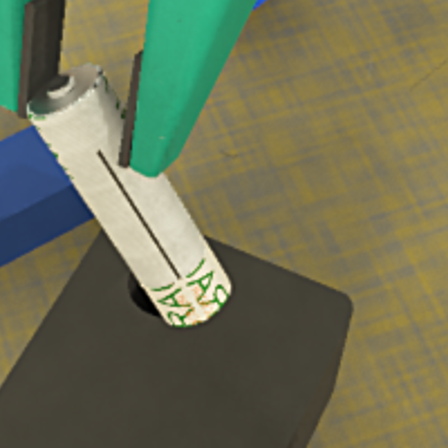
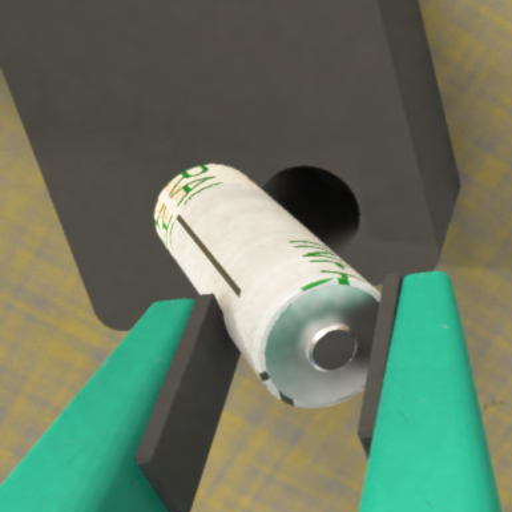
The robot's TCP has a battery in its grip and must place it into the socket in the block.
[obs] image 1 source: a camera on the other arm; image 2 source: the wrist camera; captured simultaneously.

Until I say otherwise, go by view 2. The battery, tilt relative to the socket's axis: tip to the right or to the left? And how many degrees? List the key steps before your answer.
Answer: Tip at [208, 212]
50 mm back along its center line: [329, 344]
If it were straight, that would be at [19, 395]
The difference has a component of 280.7 px to the right
At about 10.64 px/mm, that's 280.7 / 10.64 = 26.4 mm
Its rear end leans asin(26.4 / 50) = 32° that way, so its tip points to the left
So: 32° left

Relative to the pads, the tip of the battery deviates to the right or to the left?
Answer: left

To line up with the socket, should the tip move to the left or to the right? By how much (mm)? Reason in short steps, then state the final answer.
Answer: Tip at [208, 212], socket at [308, 214]
Gap along the axis ≈ 10.4 mm
Pushed straight in, it lands at [232, 189]
Its miss has a component of 72.5 px to the left
Scale that way ≈ 6.62 px/mm
Offset = 72.5 / 6.62 = 11.0 mm
So: 11.0 mm right

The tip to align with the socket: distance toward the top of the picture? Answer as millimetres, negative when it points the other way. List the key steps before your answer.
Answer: Tip at [208, 212], socket at [308, 214]
Gap along the axis ≈ 10.4 mm
Pushed straight in, it lands at [232, 189]
Its miss has a component of 26.8 px toward the top of the picture
Scale that way ≈ 6.13 px/mm
Offset = 26.8 / 6.13 = 4.4 mm
So: -4.4
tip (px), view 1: [197, 300]
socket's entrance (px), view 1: [166, 283]
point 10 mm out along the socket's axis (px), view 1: [164, 257]
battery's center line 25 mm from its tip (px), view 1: [135, 203]
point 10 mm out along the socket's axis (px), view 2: [291, 237]
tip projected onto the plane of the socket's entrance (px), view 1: [197, 326]

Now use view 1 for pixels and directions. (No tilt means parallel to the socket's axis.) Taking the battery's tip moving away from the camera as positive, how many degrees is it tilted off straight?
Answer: -21°
